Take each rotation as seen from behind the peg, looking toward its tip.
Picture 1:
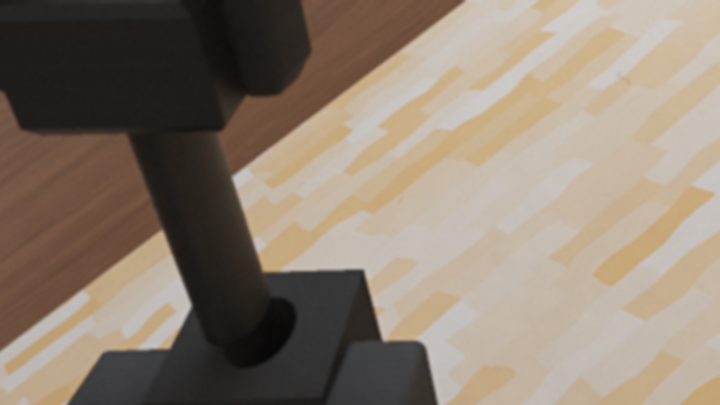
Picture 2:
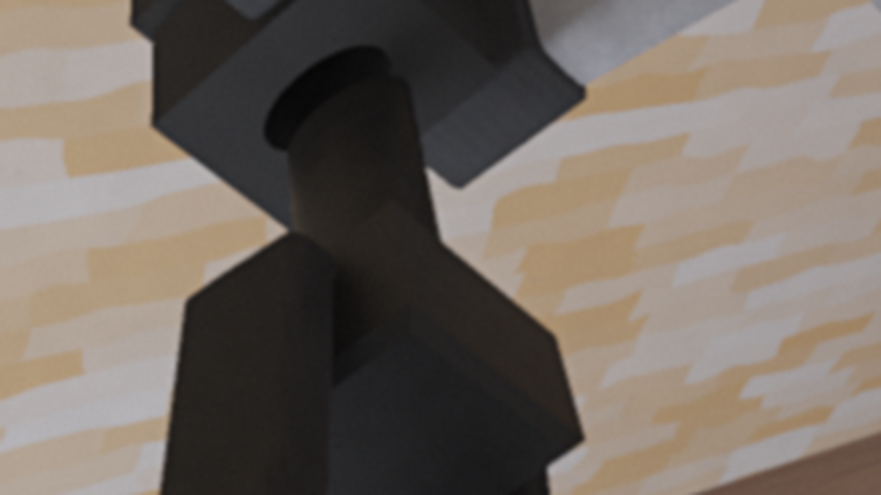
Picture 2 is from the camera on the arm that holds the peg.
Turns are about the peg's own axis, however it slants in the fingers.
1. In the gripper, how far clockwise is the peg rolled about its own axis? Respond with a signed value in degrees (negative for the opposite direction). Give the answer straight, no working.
0.0
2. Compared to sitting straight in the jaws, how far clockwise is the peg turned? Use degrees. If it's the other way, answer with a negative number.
0.0
